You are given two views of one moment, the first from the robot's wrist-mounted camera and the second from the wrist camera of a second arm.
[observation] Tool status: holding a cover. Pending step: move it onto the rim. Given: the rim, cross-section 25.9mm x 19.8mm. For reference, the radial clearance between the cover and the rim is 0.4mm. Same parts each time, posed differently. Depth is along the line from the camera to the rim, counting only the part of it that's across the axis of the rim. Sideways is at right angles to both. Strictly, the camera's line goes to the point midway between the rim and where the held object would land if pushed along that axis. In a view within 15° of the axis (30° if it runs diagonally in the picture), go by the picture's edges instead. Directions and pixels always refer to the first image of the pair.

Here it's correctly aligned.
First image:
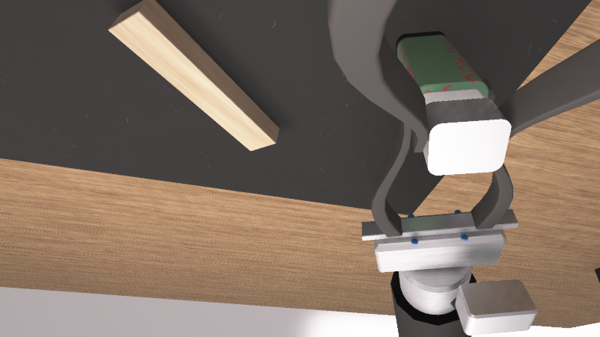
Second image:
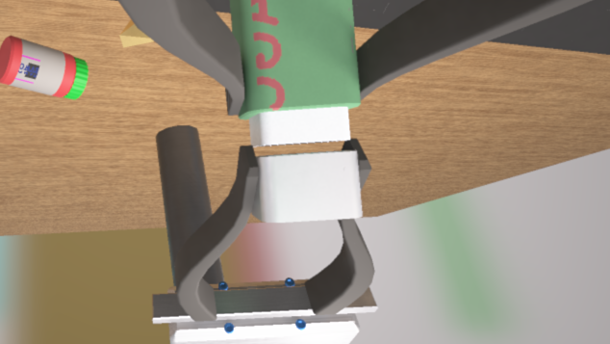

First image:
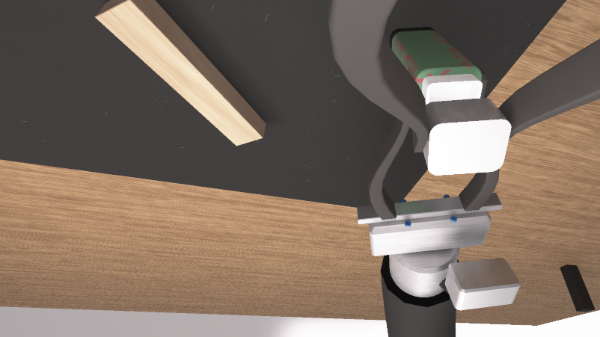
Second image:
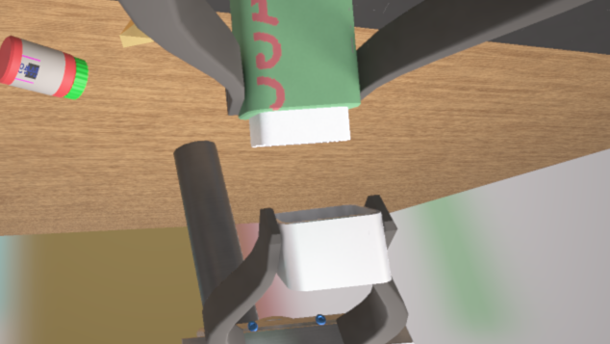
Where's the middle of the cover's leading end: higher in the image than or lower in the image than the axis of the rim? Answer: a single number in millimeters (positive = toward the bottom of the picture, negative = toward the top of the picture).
0.9

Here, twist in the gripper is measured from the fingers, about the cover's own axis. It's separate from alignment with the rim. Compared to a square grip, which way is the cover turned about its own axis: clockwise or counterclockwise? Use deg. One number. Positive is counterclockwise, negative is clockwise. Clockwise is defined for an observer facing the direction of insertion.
0

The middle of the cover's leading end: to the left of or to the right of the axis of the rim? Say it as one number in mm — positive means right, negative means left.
-5.0

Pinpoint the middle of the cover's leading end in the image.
(455, 125)

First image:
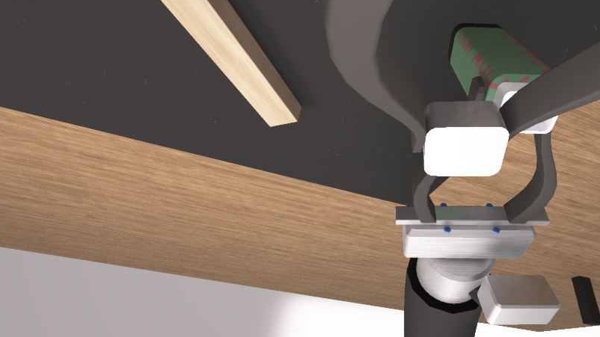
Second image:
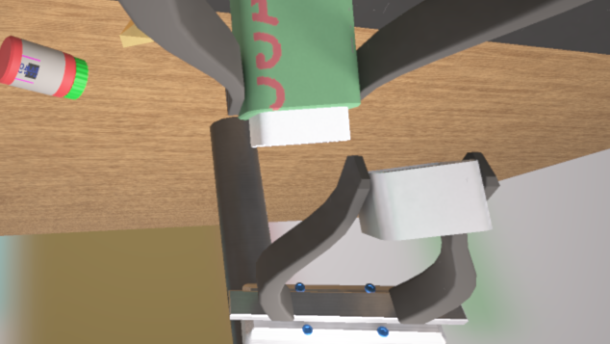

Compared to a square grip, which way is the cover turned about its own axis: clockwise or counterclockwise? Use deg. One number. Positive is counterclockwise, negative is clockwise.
0

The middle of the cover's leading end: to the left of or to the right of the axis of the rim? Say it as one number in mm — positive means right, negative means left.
-26.0

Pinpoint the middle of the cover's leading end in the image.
(458, 125)

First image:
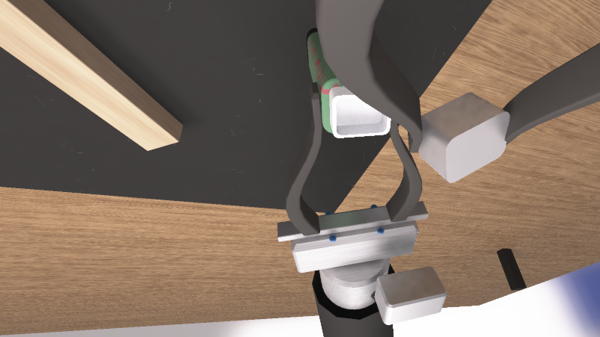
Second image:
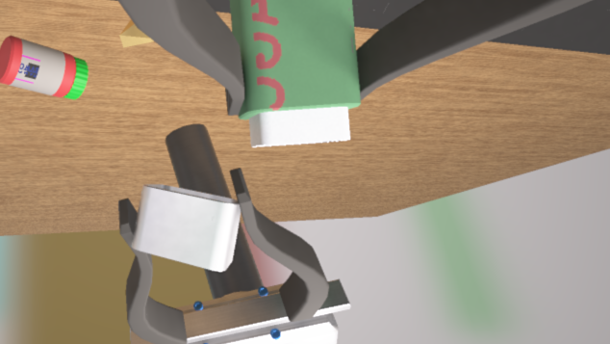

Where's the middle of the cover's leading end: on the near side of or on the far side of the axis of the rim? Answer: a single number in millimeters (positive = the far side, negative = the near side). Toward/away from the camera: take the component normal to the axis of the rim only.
19.6

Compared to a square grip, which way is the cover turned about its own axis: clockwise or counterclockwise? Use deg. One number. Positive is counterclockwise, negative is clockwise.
8

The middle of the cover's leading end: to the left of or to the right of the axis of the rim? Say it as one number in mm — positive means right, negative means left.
26.8

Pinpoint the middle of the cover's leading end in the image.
(446, 126)

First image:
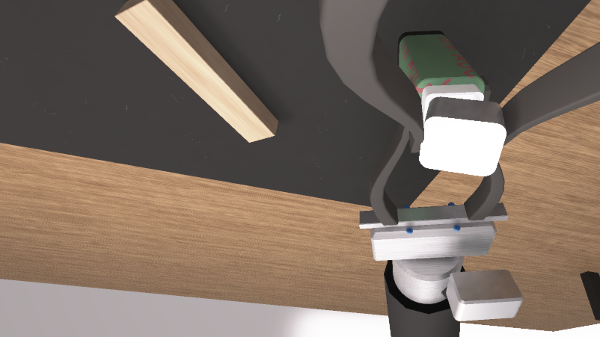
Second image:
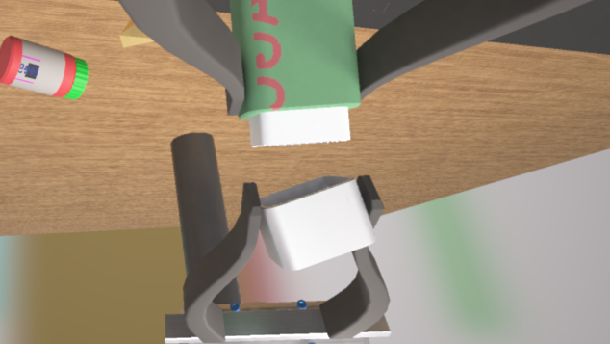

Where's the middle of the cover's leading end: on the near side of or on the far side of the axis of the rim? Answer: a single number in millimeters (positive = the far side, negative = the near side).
-1.7

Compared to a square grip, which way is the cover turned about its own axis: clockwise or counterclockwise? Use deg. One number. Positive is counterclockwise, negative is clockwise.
-5

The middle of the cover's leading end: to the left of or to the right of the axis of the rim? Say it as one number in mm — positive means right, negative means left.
1.1

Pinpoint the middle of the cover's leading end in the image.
(461, 124)
